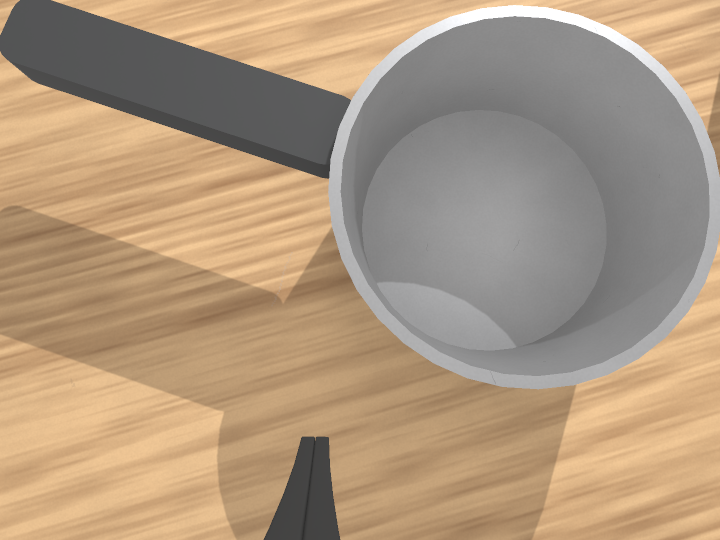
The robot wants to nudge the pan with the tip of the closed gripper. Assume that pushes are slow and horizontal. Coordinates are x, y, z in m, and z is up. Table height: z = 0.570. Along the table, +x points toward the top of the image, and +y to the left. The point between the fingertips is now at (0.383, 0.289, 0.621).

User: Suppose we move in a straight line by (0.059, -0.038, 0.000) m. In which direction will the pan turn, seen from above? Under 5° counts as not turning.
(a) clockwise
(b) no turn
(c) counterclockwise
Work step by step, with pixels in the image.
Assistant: The push goes from (315, 457) to (449, 245).
In the image, it goes mostly up.
The center of mass is at (474, 207). Projected to the push's height, it's at (494, 183).
The push's line passes through the center of mass.
Pushing up, through the center of mass, slides it with almost no turn.
Answer: b
